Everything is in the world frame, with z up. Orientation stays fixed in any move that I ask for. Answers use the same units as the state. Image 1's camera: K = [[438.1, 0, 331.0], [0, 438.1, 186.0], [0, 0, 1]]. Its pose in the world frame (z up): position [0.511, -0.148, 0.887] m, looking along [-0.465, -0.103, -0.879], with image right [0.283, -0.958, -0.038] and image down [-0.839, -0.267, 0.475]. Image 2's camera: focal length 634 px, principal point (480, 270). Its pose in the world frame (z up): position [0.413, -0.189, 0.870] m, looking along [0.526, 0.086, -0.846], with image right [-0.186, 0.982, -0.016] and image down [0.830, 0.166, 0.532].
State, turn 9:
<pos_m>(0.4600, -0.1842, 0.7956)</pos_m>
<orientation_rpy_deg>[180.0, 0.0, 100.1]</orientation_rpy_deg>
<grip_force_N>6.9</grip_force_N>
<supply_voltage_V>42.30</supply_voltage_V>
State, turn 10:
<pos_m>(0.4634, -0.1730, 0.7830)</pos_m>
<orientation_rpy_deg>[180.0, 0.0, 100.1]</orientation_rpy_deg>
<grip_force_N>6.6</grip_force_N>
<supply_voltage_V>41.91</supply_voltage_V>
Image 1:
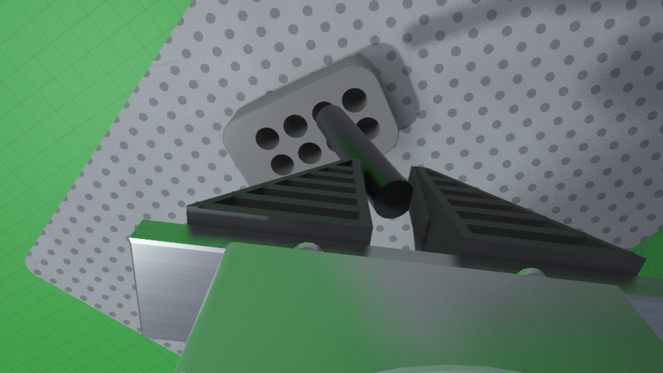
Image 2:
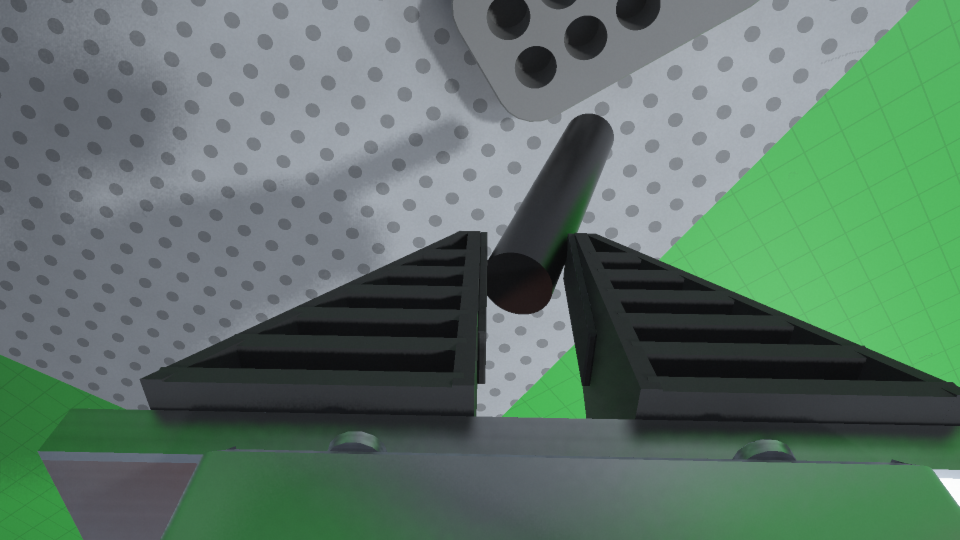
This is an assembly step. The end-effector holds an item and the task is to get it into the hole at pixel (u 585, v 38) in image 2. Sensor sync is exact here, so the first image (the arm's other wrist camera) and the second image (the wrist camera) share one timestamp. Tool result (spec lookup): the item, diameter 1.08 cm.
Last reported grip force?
6.6 N

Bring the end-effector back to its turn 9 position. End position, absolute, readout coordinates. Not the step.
(0.4600, -0.1842, 0.7956)
